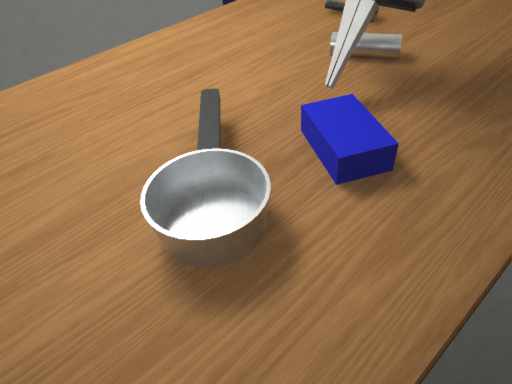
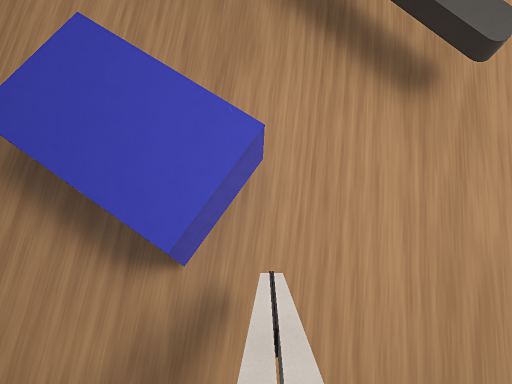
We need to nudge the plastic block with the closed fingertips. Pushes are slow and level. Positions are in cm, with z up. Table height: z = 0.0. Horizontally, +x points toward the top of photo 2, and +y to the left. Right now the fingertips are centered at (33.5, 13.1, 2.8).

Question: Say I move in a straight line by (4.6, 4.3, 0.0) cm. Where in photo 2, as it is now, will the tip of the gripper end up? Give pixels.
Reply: (165, 171)

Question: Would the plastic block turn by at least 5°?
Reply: No
